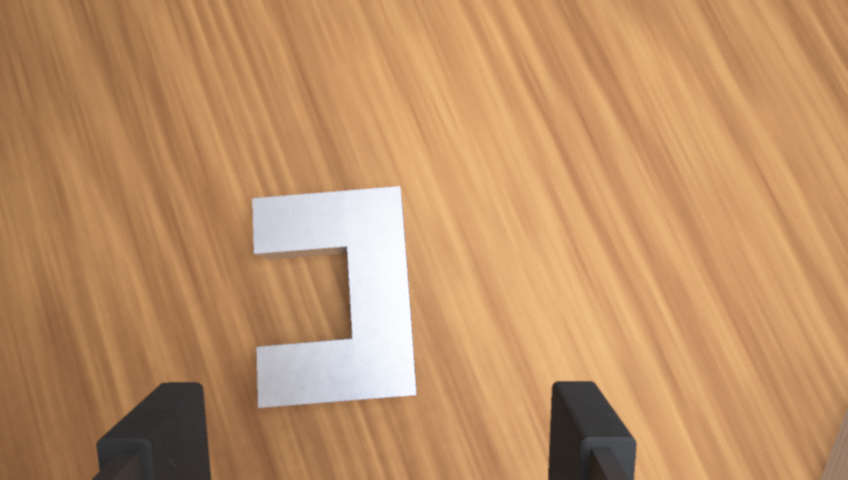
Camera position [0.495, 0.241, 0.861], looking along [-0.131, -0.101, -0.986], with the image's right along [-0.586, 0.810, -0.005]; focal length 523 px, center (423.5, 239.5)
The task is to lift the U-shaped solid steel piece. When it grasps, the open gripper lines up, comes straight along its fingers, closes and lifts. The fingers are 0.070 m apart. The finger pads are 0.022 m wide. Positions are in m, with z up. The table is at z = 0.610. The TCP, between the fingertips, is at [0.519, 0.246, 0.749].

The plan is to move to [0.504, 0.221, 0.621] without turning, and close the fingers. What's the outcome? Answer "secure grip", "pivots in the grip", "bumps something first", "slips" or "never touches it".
bumps something first

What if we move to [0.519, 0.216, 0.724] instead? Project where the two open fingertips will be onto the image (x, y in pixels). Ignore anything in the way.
[160, 346] and [430, 346]

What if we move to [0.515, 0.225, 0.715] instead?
[210, 353] and [464, 352]
